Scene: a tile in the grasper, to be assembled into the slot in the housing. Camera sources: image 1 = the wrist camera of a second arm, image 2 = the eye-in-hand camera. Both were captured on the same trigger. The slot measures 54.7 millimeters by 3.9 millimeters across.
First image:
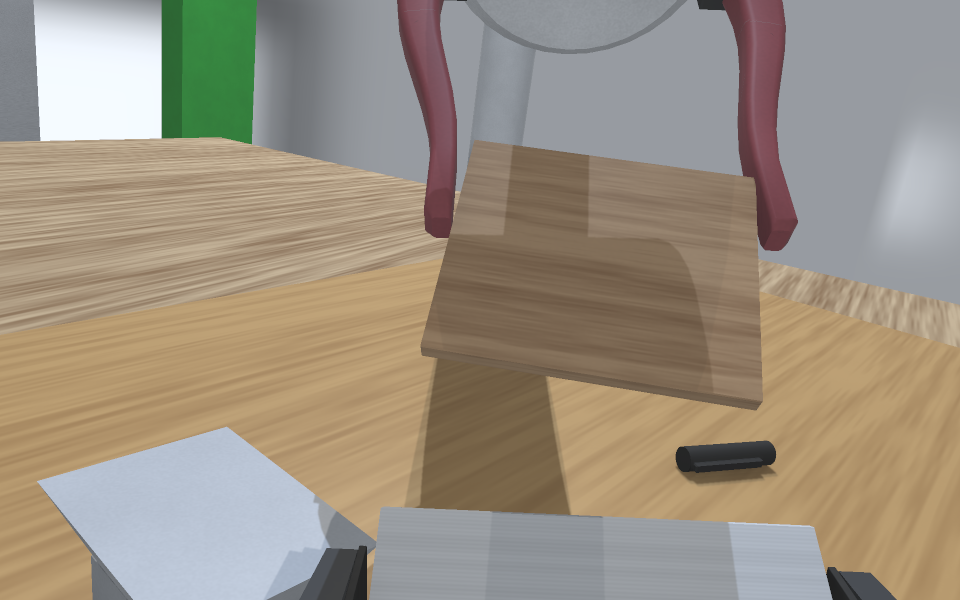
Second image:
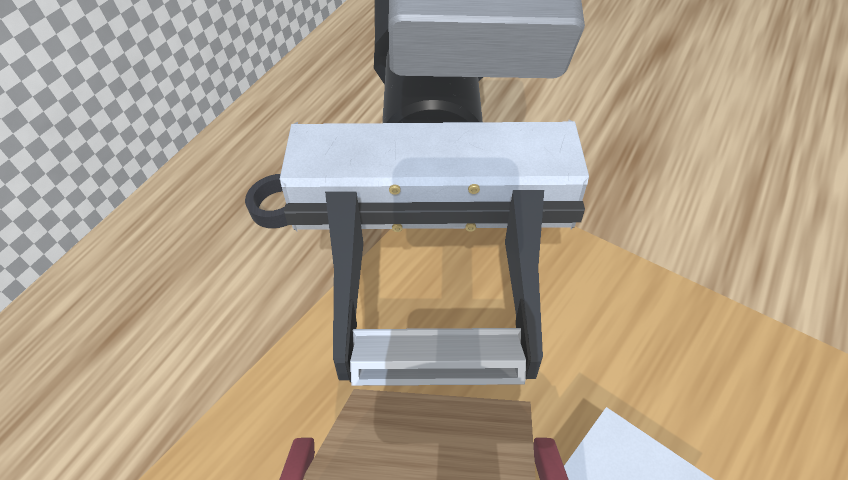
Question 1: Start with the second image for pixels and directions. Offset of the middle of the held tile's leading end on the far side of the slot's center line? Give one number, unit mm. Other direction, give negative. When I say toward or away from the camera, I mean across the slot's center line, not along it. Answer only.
-4.1
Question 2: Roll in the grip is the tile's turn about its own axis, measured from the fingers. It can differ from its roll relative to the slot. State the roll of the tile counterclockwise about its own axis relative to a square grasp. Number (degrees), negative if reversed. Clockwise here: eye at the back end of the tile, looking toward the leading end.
0
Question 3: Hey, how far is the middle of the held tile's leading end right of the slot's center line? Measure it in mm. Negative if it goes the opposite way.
0.3
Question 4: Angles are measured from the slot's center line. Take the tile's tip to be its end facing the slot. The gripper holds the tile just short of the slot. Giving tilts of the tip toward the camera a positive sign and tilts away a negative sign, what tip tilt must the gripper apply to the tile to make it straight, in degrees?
+6°
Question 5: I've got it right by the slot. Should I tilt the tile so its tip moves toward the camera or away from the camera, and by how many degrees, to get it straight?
Tip toward the camera, 6°
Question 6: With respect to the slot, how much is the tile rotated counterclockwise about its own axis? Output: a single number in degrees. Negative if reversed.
0
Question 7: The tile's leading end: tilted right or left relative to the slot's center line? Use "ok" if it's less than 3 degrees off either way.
right
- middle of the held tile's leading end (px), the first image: (586, 378)
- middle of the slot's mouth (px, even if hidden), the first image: (592, 528)
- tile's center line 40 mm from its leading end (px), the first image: (608, 192)
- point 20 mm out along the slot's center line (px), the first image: (584, 407)
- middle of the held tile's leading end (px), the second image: (440, 399)
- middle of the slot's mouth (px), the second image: (438, 373)
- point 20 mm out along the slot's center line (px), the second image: (439, 406)
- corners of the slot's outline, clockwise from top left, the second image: (358, 369), (518, 368), (517, 378), (358, 379)
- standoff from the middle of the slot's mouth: 22.8 mm
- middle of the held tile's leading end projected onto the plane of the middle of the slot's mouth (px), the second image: (438, 362)
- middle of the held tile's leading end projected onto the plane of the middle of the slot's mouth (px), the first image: (595, 516)
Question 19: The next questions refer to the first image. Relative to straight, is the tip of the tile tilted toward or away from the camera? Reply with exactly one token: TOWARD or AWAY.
AWAY
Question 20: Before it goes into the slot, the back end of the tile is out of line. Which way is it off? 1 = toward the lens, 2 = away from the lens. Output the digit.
1
